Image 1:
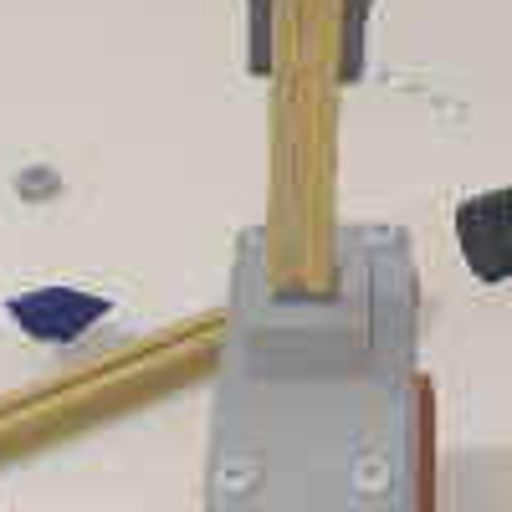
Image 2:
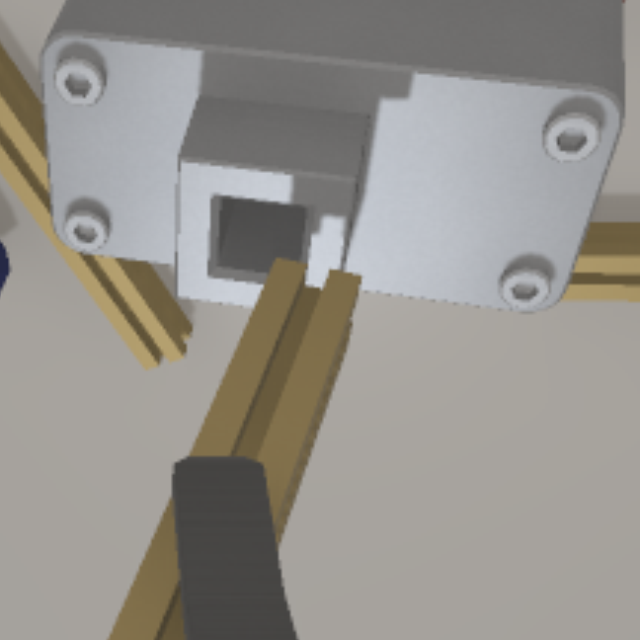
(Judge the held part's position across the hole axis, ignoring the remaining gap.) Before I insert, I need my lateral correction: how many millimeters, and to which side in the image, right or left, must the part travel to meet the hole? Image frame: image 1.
1 mm, right
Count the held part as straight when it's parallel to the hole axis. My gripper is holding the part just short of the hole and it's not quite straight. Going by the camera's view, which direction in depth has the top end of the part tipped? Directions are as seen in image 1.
Away from the camera
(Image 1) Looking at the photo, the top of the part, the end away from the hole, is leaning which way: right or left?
right
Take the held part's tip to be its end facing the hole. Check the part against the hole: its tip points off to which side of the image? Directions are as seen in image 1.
Left
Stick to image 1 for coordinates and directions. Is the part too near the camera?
Yes
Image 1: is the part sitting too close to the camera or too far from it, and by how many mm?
too close to the camera, 8 mm
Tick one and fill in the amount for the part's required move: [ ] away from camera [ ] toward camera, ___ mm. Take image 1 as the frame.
Away from camera, 8 mm
